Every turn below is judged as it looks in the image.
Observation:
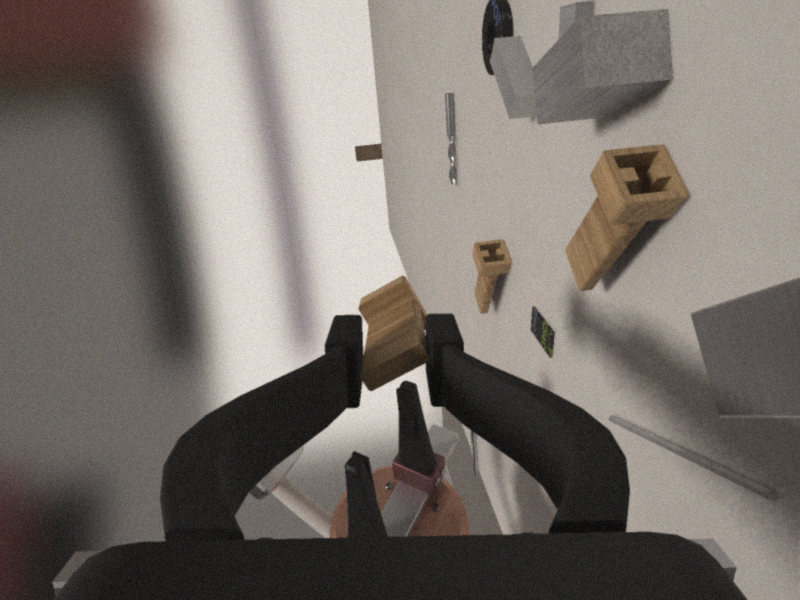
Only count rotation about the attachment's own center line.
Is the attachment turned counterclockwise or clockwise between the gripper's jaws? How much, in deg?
counterclockwise, 29 deg

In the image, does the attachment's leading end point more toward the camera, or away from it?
away
